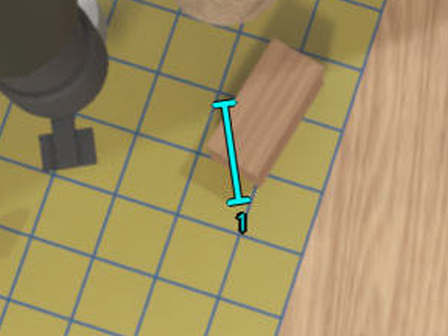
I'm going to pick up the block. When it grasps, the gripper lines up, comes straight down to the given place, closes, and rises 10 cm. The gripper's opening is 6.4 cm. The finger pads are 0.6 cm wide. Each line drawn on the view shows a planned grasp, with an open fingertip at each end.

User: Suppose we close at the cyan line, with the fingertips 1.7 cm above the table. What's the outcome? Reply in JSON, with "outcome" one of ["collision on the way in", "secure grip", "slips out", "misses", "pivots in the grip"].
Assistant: {"outcome": "slips out"}
